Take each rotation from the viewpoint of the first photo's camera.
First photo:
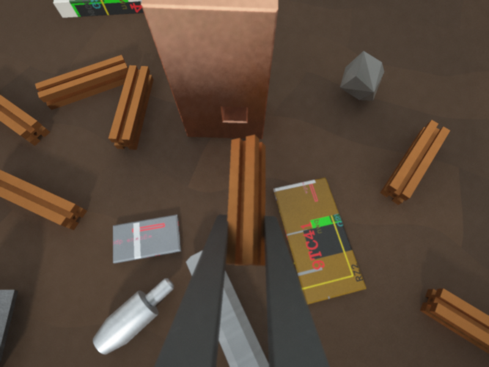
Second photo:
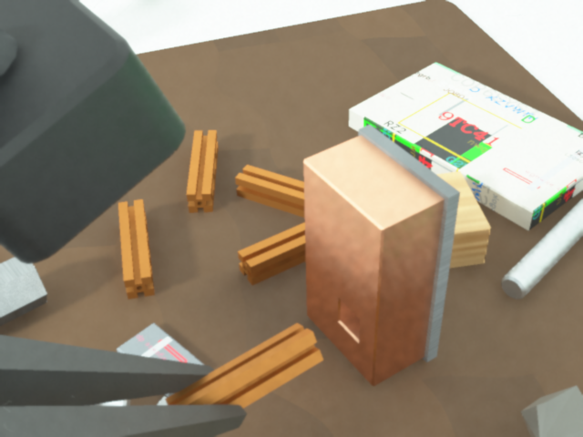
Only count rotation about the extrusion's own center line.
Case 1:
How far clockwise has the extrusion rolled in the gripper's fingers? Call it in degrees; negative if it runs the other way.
-27
